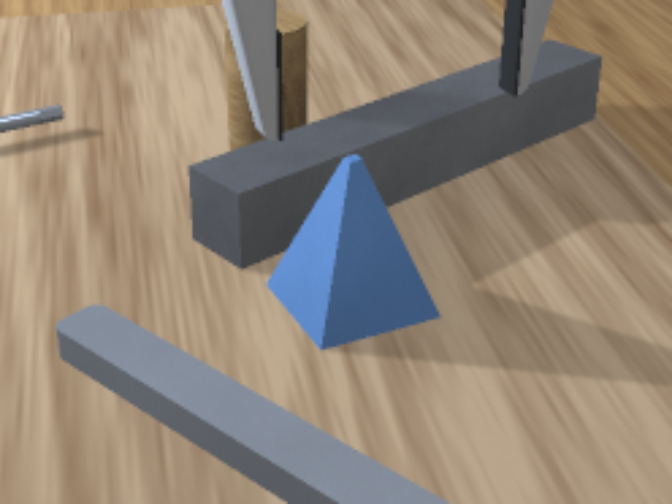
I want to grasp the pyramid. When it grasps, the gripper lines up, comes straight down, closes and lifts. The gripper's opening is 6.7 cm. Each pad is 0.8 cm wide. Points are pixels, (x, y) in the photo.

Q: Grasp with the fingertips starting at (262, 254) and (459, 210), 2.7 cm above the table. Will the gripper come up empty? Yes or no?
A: No
